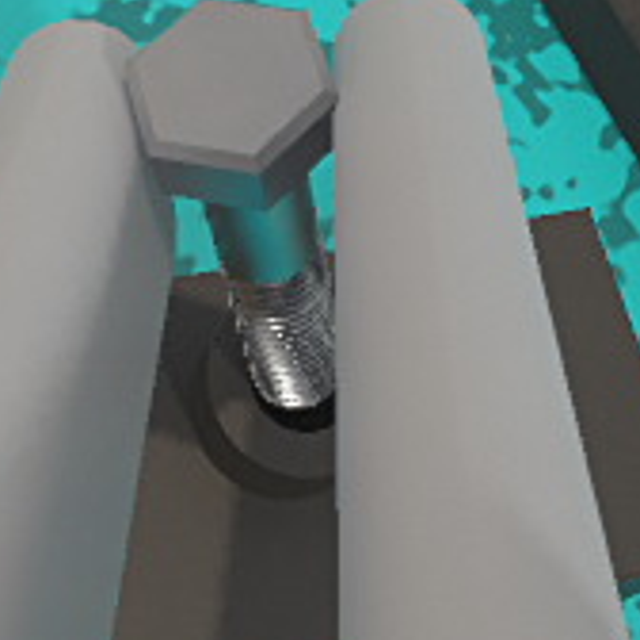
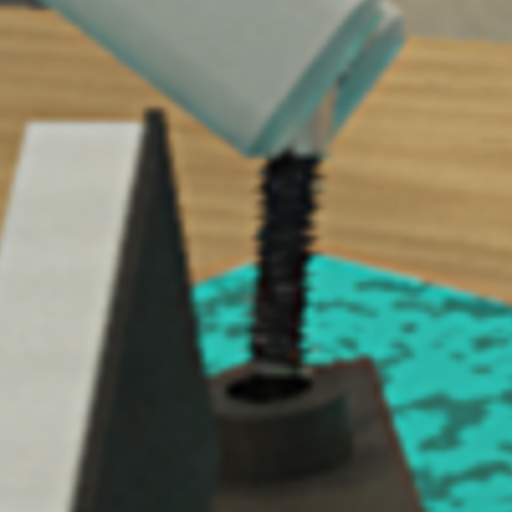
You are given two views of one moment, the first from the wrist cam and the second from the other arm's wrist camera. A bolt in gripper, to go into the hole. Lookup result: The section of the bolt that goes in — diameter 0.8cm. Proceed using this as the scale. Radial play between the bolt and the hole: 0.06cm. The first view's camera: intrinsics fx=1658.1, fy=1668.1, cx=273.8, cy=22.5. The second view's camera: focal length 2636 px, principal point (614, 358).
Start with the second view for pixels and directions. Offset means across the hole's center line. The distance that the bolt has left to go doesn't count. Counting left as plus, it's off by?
-0.8 mm

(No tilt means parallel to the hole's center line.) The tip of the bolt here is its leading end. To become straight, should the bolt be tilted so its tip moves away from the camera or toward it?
It should be tilted so its tip moves away from the camera.

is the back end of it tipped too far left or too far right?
right

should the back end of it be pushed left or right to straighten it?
left

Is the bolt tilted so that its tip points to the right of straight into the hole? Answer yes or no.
no
